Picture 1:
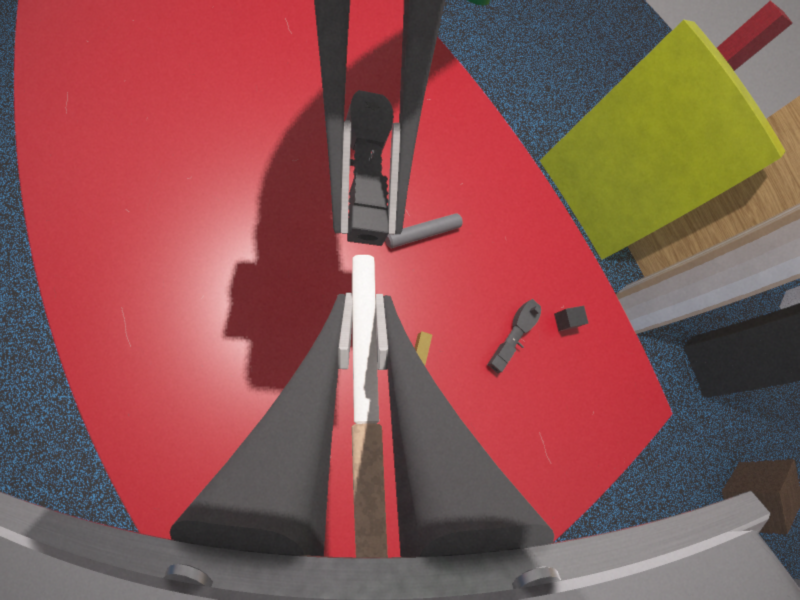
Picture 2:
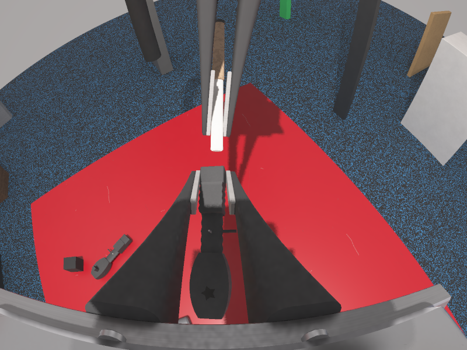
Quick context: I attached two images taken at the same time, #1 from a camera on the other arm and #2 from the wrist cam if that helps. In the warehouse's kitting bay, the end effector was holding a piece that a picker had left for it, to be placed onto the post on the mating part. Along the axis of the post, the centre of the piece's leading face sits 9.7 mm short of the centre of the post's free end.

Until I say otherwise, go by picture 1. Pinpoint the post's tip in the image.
[363, 256]
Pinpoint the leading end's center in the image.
[367, 237]
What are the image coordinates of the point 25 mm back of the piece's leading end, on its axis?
[367, 183]
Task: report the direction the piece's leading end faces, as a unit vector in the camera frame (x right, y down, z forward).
[0.03, 0.90, -0.43]
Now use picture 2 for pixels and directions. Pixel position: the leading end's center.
[213, 169]
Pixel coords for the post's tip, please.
[216, 150]
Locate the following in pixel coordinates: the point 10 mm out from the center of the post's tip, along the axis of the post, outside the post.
[216, 167]
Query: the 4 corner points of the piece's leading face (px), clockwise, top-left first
[200, 166], [223, 165], [226, 171], [203, 172]
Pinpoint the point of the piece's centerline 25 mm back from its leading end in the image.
[212, 213]
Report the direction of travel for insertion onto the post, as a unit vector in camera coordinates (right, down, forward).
[-0.01, -0.93, 0.36]
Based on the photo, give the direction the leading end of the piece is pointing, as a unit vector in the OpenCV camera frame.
[0.00, -0.93, 0.37]
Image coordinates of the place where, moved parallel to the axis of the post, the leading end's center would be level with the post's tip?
[213, 153]
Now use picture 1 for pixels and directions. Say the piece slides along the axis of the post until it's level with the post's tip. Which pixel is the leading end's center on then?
[367, 261]
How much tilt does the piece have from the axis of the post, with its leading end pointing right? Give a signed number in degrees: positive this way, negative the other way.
-1
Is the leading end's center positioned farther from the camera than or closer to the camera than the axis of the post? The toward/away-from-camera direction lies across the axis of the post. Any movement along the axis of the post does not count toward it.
Farther
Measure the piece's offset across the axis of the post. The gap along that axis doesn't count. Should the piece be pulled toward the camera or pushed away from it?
pulled
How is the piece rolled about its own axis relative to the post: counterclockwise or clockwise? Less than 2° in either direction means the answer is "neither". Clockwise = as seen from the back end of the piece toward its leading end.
Counterclockwise
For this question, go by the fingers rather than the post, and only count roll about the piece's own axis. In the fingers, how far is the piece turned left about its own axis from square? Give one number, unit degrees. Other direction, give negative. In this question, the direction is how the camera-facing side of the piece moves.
-11
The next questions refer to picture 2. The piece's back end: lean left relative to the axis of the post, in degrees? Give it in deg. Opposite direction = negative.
1
